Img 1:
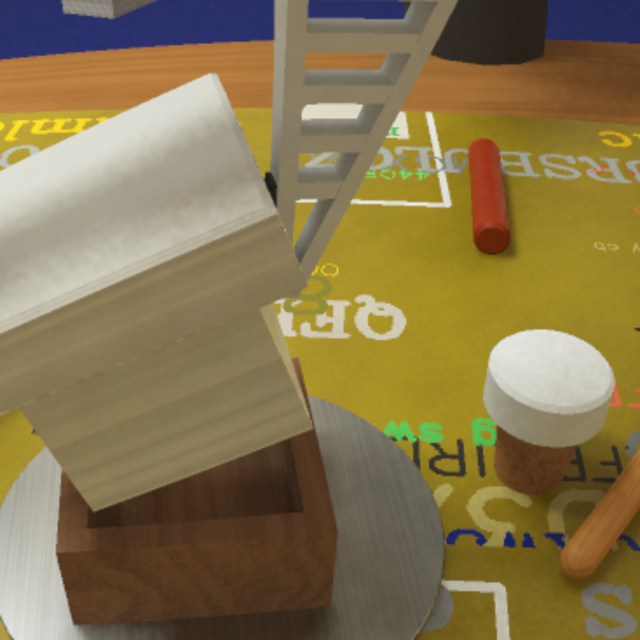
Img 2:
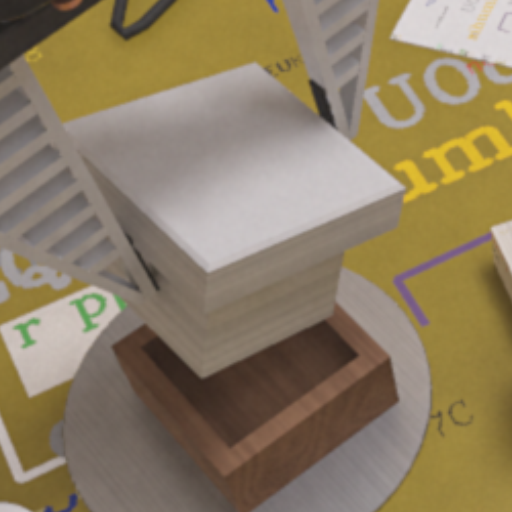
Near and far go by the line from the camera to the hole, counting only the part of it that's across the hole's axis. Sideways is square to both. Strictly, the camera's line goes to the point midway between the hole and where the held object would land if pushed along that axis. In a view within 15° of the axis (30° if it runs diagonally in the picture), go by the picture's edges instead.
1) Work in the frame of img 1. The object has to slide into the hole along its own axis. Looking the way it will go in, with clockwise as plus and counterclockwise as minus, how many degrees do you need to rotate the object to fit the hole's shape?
+3°
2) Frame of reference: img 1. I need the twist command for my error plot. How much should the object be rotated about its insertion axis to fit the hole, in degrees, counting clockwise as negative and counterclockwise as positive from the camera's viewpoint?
-3°
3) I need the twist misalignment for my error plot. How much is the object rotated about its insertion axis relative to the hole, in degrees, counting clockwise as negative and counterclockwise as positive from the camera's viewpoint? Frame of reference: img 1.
3°
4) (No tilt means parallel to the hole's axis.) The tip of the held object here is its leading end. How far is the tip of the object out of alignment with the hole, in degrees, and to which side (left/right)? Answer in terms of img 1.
19 degrees, right
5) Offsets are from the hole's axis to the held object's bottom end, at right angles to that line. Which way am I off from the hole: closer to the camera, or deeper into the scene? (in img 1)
Closer to the camera.
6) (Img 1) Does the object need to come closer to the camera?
No.
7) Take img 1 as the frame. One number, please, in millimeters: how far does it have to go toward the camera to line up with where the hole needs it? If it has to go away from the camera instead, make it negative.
-5.7 mm
